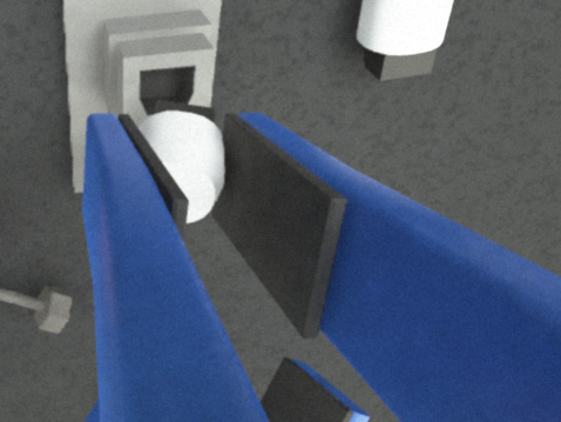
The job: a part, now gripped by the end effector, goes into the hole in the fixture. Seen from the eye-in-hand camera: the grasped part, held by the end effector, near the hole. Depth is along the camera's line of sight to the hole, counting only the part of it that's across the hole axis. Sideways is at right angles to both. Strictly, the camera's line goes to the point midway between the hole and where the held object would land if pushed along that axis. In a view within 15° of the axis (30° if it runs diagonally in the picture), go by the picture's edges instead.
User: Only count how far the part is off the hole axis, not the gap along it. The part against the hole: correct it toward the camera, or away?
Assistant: toward the camera
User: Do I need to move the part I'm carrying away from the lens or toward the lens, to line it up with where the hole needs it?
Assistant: I need to move it toward the lens.
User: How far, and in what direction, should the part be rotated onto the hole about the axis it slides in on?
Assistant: 6 degrees counterclockwise
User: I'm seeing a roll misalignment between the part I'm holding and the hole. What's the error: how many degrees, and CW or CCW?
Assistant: 6° CW
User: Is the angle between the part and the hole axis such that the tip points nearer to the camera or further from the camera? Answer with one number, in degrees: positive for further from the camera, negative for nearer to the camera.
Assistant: 11
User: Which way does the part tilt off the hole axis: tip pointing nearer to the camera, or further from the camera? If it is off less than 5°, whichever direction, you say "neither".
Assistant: Further
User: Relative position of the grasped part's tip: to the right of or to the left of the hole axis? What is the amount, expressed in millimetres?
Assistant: Left, 1 mm
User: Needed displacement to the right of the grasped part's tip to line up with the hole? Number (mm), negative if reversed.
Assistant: 1
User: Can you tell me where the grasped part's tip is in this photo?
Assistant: [180, 126]
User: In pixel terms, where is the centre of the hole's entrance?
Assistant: [166, 91]
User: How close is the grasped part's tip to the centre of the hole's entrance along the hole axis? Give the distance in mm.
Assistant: 14 mm
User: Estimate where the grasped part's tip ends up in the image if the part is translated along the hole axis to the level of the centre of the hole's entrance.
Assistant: [166, 97]
